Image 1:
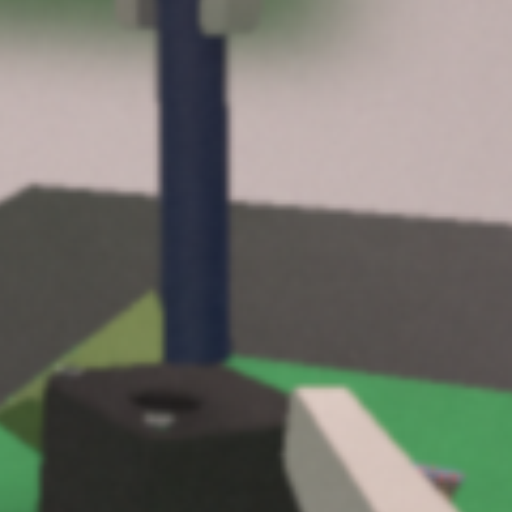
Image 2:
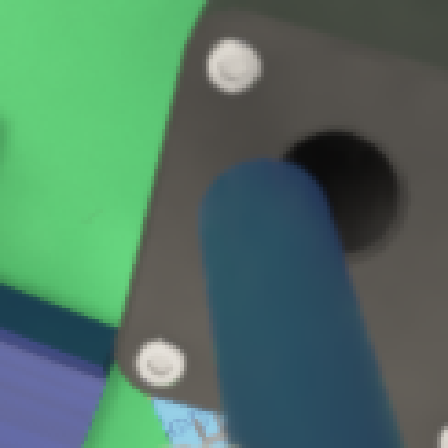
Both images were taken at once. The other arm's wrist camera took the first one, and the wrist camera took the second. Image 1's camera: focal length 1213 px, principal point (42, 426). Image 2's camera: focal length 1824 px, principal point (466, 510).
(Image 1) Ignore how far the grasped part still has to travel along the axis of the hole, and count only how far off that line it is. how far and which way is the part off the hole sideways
5.1 mm right
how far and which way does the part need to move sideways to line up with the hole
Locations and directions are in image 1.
5.1 mm left
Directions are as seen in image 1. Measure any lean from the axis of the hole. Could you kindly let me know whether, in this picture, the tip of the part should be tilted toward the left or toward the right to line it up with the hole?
The tip should be tilted toward the left.
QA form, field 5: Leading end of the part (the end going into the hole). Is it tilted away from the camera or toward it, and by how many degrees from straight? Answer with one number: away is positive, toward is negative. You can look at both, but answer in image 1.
-6°
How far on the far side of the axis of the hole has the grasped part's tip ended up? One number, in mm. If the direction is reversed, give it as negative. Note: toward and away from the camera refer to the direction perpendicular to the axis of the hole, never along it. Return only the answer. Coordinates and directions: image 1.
-4.7
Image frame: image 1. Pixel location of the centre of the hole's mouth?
(167, 399)
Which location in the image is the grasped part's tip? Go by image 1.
(196, 359)
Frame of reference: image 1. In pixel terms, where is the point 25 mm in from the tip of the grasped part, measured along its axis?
(194, 231)
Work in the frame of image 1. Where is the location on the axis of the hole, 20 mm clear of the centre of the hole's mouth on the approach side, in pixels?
(176, 303)
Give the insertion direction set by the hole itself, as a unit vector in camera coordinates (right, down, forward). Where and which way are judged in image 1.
[-0.06, 0.95, 0.31]
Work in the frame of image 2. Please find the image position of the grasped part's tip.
(263, 222)
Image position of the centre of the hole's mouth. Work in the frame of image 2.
(335, 196)
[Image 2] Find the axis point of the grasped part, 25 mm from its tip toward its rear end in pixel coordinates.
(284, 313)
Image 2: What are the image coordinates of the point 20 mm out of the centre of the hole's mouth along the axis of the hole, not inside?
(326, 259)
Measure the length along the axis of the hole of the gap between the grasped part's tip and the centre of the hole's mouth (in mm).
10.1
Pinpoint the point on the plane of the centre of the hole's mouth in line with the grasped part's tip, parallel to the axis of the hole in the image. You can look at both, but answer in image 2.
(271, 191)
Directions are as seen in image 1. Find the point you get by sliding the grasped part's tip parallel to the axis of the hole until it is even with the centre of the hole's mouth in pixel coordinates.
(191, 408)
